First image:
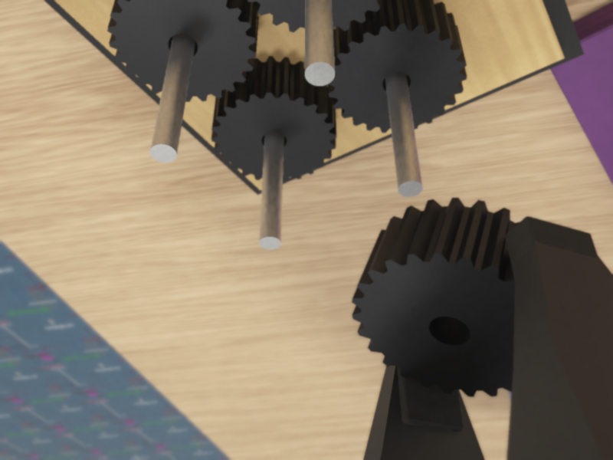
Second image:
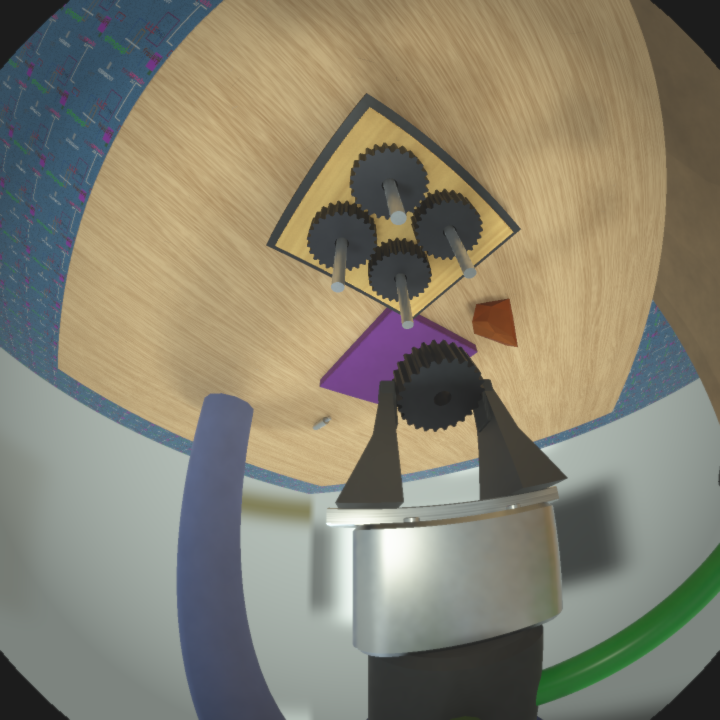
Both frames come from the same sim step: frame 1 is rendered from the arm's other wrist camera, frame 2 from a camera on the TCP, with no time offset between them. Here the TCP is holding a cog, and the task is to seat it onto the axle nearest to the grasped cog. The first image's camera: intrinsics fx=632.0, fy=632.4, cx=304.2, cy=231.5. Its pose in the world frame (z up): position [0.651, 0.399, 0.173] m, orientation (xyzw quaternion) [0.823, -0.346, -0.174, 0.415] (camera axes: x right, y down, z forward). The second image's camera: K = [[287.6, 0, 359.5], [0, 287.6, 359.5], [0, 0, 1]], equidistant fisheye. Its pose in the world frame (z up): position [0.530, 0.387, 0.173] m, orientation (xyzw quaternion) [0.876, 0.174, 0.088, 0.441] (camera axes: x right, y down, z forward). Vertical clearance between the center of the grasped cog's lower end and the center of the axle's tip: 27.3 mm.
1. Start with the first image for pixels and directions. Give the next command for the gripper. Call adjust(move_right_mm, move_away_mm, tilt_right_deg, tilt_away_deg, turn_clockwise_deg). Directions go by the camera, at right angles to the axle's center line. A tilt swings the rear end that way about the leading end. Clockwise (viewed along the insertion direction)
adjust(-8.4, 4.8, 17, 16, 0)
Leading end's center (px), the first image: (464, 273)
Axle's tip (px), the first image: (410, 189)
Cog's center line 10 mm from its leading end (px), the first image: (454, 309)
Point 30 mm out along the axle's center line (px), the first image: (425, 302)
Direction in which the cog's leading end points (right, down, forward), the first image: [0.35, -0.62, 0.70]
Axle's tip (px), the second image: (407, 324)
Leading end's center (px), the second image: (432, 377)
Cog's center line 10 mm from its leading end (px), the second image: (439, 390)
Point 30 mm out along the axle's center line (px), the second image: (415, 377)
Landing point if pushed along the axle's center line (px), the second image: (424, 330)
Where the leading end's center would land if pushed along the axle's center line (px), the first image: (445, 169)
